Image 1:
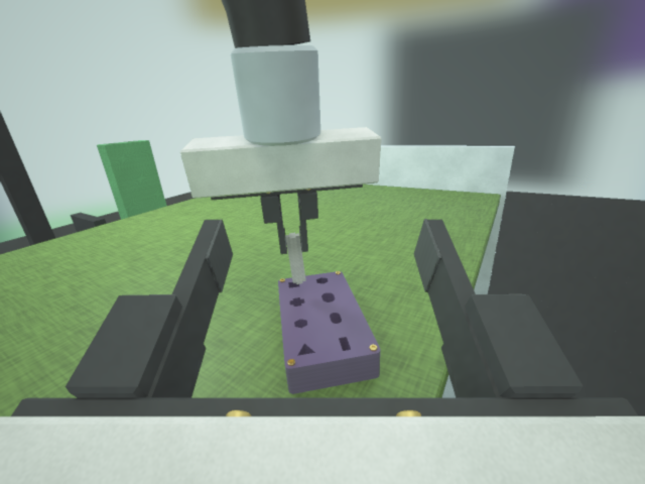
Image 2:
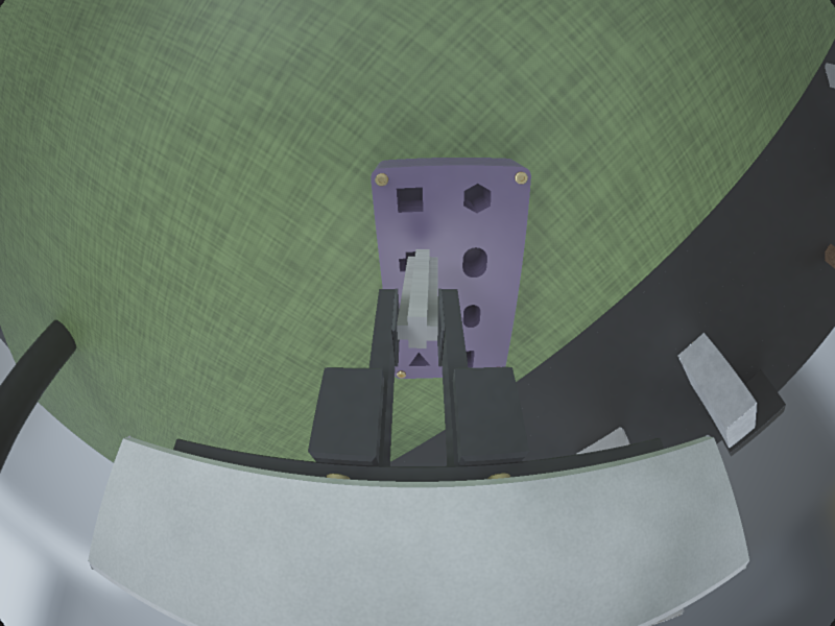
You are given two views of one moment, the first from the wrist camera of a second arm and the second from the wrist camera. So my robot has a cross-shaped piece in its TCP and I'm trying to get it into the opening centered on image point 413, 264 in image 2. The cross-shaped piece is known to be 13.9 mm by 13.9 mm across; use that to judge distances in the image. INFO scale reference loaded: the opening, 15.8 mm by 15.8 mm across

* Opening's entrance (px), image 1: x=297, y=301
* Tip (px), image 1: x=299, y=280
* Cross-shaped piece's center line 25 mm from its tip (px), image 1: x=296, y=259
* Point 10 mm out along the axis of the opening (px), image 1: x=296, y=293
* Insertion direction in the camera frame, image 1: [0.06, 0.92, 0.39]
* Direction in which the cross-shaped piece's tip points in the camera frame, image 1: [0.10, 0.91, 0.40]
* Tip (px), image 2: x=422, y=262
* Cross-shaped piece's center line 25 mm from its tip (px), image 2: x=420, y=290
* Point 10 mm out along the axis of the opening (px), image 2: x=413, y=273
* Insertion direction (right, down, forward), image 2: [0.00, -0.59, 0.81]
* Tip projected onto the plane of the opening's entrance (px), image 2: x=422, y=246
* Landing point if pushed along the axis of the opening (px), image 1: x=300, y=295
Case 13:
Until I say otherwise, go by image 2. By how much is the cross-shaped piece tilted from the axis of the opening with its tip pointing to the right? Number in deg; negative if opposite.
3
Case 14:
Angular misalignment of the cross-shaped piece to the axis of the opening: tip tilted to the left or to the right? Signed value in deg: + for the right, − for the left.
3
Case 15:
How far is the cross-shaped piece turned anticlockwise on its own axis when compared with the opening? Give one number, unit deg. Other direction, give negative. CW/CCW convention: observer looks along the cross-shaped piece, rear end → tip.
-2
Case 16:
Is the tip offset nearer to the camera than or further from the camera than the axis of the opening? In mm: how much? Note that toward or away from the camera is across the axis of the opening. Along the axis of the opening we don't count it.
11.1 mm nearer
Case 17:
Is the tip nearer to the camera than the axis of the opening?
Yes
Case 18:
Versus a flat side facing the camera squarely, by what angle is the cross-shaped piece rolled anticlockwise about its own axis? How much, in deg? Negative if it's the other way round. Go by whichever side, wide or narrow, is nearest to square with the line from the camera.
4
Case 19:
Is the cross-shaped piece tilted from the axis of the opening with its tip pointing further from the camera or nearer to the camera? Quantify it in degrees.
0 degrees
